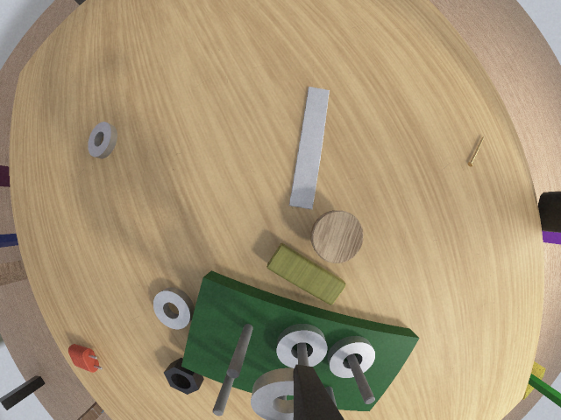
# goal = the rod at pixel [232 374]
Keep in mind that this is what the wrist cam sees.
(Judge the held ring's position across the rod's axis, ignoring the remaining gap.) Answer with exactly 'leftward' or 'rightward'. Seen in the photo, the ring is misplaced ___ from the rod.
rightward
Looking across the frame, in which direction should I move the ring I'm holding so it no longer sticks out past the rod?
To the left.
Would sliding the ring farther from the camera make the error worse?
Yes
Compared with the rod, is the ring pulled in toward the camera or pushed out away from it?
Pushed out
